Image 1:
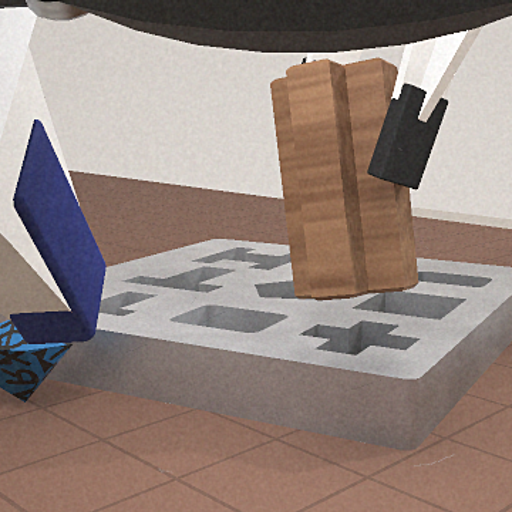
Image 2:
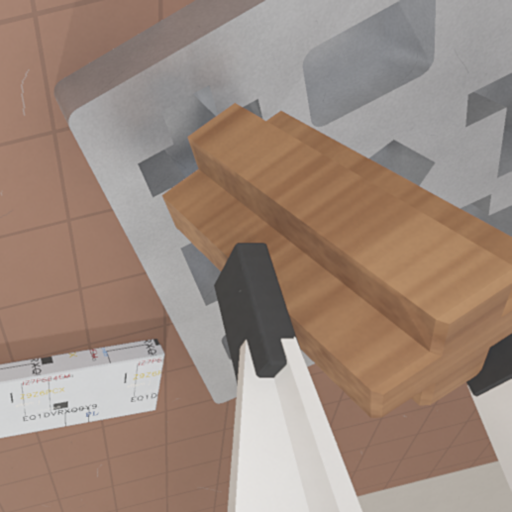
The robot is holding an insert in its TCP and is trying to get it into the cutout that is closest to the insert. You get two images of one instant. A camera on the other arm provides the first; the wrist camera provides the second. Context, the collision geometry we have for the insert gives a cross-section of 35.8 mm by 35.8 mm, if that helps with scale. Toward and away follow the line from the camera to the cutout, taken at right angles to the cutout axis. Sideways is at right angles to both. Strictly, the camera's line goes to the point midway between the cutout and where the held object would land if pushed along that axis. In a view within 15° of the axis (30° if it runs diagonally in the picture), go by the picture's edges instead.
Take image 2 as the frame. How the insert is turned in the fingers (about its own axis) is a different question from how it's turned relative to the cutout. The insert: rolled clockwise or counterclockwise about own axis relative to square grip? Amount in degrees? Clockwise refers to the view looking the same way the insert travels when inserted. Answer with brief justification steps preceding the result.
Across its tip, its midline runs from (170, 206) to (277, 130)
Square in the fingers, that would run from (168, 181) to (274, 157)
So it's rolled about 29° counterclockwise
Answer: Counterclockwise, 29°
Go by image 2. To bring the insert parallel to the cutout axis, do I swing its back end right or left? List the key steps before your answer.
Tip at (223, 169)
50 mm back along its center line: (385, 290)
If it were straight, that would be at (339, 299)
The difference has a component of 41.9 px right
At about 5.79 px/mm, that's 41.9 / 5.79 = 7.2 mm
Its back end leans asin(7.2 / 50) = 8° that way, so its tip points left
Answer: Left
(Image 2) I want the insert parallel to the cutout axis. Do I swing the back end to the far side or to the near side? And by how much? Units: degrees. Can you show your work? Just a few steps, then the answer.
Tip at (223, 169)
50 mm back along its center line: (385, 290)
If it were straight, that would be at (339, 299)
The difference has a component of 22.4 px to the far side
At about 2.94 px/mm, that's 22.4 / 2.94 = 7.6 mm
Its back end leans asin(7.6 / 50) = 9° that way, so its tip points to the near side
Answer: Near side, 9°
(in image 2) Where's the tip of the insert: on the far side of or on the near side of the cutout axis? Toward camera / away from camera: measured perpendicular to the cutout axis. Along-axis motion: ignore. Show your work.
Image 2: tip at (223, 169), cutout at (202, 150)
Image 1: tip at (356, 293), cutout at (359, 336)
Let g be the gap along the axis, d the offset away from image 2's camera, and s the offset to the right in image 2
s ≈ 0.8 mm
In image 2 it looks 7.1 mm out along the axis: 0.62 g + 0.79 d = 7.1
In image 1 it looks 13.2 mm out along the axis: 0.96 g + 0.28 d + 0.03 s = 13.2
Solving: g = 14.4 mm, d = -2.3 mm
Answer: Near side
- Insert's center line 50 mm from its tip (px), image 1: (339, 127)
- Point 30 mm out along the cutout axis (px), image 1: (361, 242)
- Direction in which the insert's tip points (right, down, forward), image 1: [0.11, 0.99, 0.12]
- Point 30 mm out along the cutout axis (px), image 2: (253, 208)
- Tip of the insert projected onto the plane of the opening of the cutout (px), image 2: (200, 144)
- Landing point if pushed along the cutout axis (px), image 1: (356, 338)
